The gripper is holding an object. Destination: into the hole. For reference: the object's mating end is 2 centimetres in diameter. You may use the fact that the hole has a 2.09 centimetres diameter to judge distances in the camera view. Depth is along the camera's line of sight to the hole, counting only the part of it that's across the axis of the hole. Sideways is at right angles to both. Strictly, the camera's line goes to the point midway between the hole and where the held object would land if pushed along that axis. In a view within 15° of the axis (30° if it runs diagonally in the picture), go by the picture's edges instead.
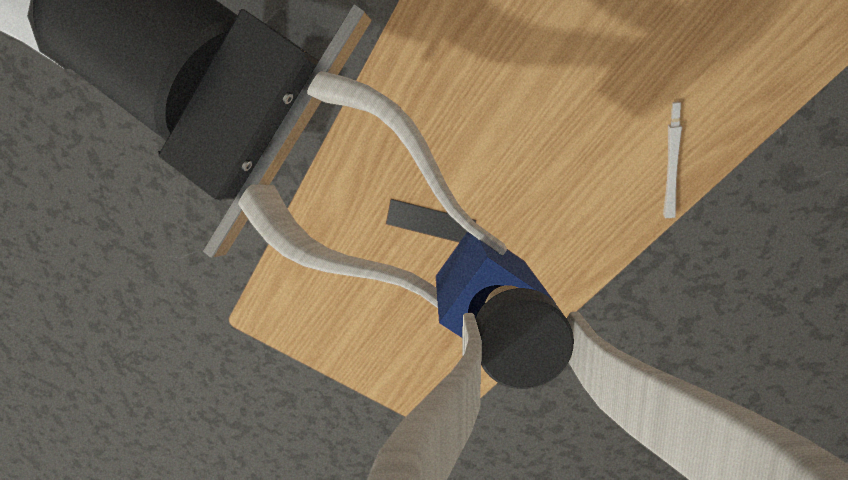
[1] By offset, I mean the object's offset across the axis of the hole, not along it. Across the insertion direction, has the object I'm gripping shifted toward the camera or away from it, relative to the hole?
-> It has shifted toward the camera.

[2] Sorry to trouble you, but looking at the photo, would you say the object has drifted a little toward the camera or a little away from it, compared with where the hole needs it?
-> toward

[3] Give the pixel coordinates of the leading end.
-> [507, 306]

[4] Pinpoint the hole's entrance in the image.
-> [496, 312]

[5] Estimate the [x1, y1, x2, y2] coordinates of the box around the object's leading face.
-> [484, 285, 529, 327]

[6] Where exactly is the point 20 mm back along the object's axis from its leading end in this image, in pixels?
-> [518, 331]

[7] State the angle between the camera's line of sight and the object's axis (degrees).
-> 24°

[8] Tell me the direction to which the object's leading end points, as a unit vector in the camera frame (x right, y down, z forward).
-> [-0.02, -0.25, 0.97]

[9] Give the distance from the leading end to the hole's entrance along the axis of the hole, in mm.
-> 11.2 mm

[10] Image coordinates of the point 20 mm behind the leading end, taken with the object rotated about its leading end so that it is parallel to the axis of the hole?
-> [517, 329]

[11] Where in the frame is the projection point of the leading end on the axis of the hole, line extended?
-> [500, 323]

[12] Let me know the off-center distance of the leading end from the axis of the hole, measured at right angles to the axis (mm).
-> 6.6 mm
